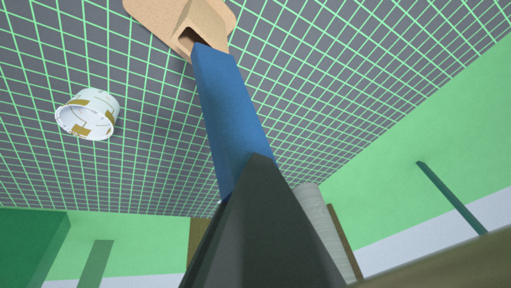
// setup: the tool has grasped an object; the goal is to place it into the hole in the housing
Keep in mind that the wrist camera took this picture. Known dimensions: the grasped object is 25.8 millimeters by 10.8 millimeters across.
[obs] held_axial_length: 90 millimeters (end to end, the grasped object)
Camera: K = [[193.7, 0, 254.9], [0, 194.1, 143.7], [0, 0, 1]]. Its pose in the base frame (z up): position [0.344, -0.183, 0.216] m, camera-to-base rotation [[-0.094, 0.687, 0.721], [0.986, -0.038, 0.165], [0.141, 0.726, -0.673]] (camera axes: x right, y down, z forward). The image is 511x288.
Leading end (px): [212, 56]
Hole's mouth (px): [201, 49]
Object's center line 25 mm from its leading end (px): [221, 83]
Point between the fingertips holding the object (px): [249, 171]
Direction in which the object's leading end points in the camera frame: [-0.30, -0.81, 0.50]
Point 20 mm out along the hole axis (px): [199, 64]
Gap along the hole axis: 3 mm
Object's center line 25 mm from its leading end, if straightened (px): [212, 76]
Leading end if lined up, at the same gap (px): [200, 51]
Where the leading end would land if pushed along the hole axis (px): [212, 54]

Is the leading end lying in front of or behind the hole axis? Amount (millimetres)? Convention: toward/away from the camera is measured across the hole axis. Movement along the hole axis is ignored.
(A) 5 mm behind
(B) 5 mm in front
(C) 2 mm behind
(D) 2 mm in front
C

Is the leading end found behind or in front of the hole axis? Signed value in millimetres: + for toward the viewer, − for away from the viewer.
-2

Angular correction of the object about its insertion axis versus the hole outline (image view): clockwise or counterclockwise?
clockwise

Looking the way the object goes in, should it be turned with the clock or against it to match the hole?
With it

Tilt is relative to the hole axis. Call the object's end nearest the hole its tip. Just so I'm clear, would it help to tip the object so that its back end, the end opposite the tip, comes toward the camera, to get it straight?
Yes

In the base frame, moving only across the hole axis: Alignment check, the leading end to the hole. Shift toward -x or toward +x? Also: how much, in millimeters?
3 mm -x

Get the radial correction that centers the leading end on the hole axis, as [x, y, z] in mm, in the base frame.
[-2.7, -6.8, 0.0]

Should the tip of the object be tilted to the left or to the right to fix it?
The tip should be tilted to the right.

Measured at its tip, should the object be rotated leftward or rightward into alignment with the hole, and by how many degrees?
Rightward, 12°

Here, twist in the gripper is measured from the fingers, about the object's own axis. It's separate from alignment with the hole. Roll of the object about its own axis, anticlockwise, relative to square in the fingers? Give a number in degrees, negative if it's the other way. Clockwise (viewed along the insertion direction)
1

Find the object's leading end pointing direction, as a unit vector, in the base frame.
[-0.17, -0.18, -0.97]

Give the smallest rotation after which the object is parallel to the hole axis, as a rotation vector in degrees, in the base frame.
[10, -10, 0]
